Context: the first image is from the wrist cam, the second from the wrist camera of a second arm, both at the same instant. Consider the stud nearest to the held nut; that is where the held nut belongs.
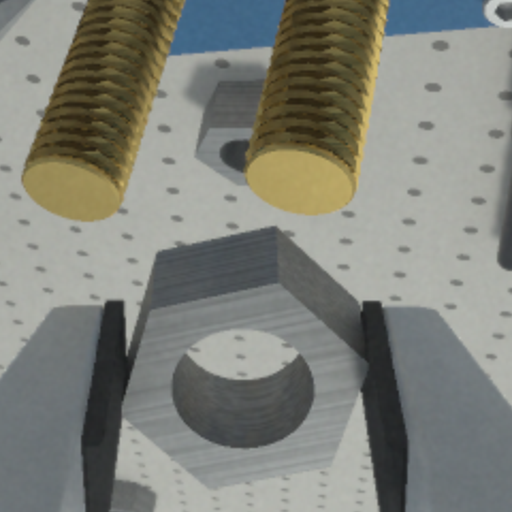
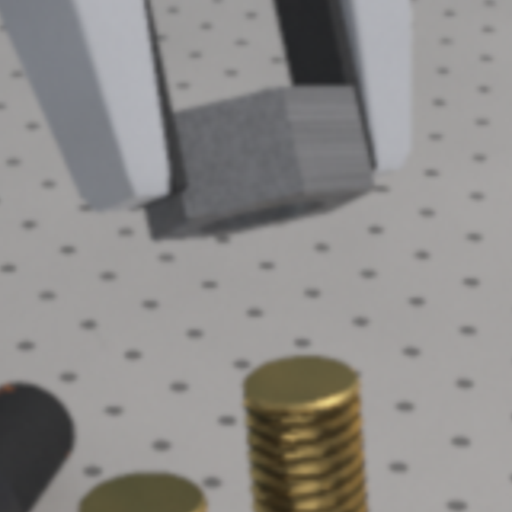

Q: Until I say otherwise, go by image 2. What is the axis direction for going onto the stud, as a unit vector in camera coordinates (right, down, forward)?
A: [0.09, 0.94, 0.33]
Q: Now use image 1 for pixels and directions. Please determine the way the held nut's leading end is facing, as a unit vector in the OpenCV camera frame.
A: [0.06, -0.38, 0.92]
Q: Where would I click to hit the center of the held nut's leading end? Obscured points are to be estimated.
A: [242, 324]
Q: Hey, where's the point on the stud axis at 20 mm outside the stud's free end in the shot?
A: [262, 355]
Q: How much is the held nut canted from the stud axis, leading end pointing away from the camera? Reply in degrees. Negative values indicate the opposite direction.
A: 29
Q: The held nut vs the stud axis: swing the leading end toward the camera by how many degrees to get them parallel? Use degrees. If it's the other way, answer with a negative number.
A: 29
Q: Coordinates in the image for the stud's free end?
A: [298, 183]
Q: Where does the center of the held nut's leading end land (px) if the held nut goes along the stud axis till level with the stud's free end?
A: [275, 174]
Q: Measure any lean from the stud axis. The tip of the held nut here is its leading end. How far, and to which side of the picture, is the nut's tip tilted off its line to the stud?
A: 7° to the left
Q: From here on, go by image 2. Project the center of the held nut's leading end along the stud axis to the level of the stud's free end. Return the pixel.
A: [275, 384]
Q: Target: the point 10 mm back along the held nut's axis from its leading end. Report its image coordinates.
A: [240, 115]
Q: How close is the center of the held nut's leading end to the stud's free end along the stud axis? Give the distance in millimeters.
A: 17.7 mm
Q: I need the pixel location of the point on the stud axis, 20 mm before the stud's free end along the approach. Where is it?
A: [286, 189]
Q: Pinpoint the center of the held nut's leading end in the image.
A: [262, 216]
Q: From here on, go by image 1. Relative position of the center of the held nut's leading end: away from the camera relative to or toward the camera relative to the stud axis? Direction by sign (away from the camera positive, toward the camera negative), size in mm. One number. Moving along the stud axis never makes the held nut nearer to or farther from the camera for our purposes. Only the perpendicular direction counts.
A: -0.6
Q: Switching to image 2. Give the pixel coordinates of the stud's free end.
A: [300, 379]
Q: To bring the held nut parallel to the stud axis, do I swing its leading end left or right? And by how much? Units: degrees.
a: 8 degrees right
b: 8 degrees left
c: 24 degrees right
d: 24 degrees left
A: b
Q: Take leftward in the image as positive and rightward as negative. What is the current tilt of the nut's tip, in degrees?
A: -8°
